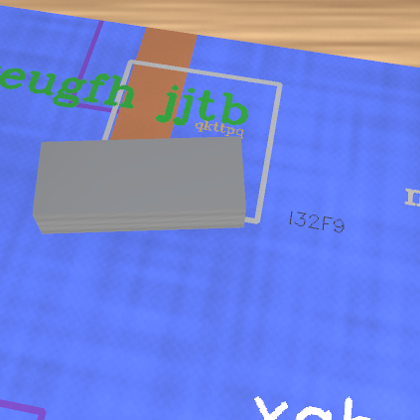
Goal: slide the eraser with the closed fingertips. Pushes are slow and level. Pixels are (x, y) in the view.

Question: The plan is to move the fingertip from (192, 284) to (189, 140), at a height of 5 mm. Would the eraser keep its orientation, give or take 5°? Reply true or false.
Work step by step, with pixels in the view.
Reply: In the view, it goes mostly up.
The center of mass is at (142, 184).
The push's line passes right of the center of mass.
Pushing up, right of the center of mass, turns it counterclockwise.
Answer: false
